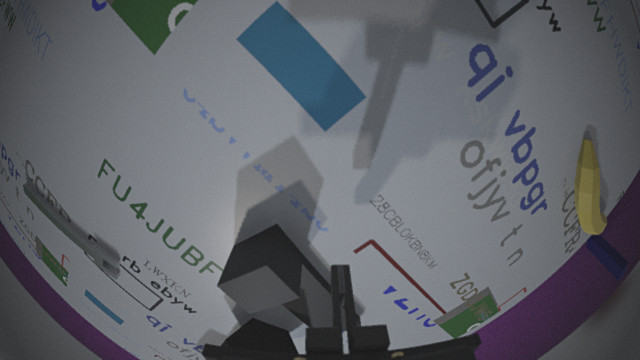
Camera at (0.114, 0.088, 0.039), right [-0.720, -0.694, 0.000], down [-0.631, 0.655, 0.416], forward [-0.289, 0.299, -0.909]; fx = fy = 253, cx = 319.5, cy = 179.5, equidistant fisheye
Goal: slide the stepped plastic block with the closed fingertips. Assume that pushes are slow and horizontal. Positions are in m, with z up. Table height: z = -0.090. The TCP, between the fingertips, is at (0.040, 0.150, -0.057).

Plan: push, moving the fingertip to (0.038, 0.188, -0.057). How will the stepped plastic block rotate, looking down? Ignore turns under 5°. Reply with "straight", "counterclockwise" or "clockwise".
straight

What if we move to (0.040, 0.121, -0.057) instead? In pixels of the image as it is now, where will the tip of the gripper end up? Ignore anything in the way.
(382, 239)

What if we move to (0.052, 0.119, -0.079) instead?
(361, 198)

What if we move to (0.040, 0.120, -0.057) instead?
(383, 238)

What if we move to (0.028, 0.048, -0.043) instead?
(521, 165)

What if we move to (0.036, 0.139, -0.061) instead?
(357, 257)

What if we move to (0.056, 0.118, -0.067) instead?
(361, 206)

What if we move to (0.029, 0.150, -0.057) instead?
(352, 279)
